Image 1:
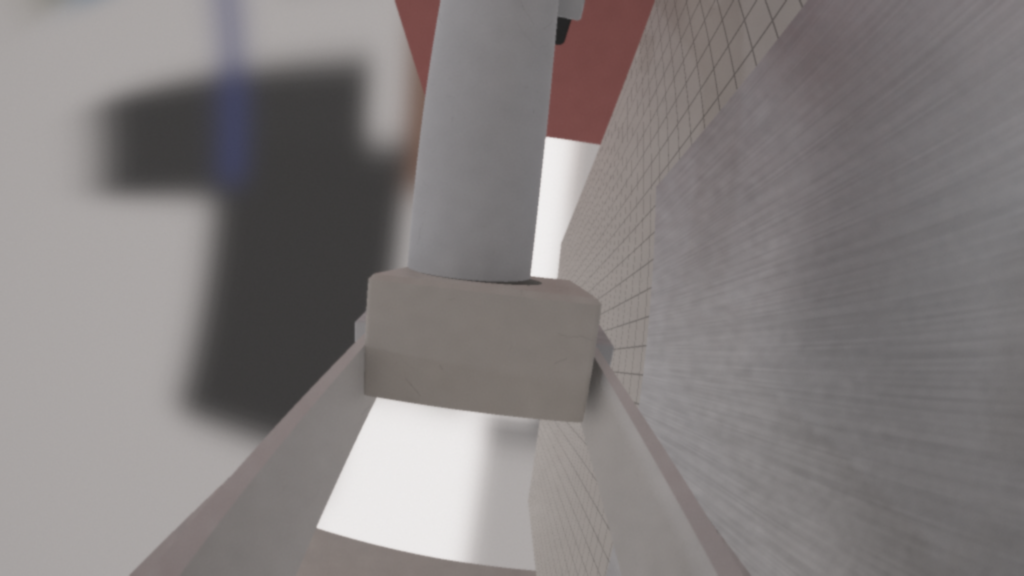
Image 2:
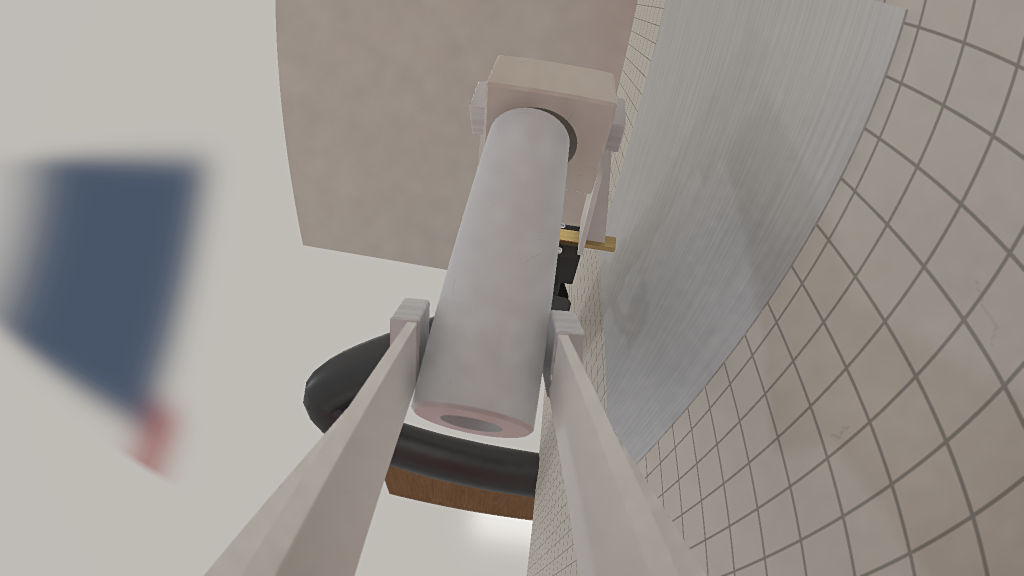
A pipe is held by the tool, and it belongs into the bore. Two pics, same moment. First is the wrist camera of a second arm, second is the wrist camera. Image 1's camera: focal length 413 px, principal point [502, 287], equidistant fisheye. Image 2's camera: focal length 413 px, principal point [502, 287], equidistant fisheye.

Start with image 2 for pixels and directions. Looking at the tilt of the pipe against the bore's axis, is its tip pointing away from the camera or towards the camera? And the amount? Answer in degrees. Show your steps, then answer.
Tip at [529, 140]
50 mm back along its center line: [512, 222]
If it were straight, that would be at [512, 217]
The difference has a component of 5.3 px away from the camera
At about 1.77 px/mm, that's 5.3 / 1.77 = 3.0 mm
Its back end leans asin(3.0 / 50) = 3° that way, so its tip points towards the camera
=> towards, 3°
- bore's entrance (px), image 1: [479, 276]
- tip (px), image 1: [469, 270]
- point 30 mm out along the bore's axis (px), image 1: [490, 177]
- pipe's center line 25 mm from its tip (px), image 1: [477, 188]
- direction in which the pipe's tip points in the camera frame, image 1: [-0.10, 0.98, 0.16]
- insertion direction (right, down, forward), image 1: [-0.11, 0.99, 0.10]
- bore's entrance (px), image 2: [536, 141]
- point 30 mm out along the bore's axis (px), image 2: [528, 183]
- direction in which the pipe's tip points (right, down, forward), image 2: [0.17, -0.85, 0.50]
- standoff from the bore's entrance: 1.3 mm
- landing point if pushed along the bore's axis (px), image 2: [529, 139]
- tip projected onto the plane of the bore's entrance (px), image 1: [468, 274]
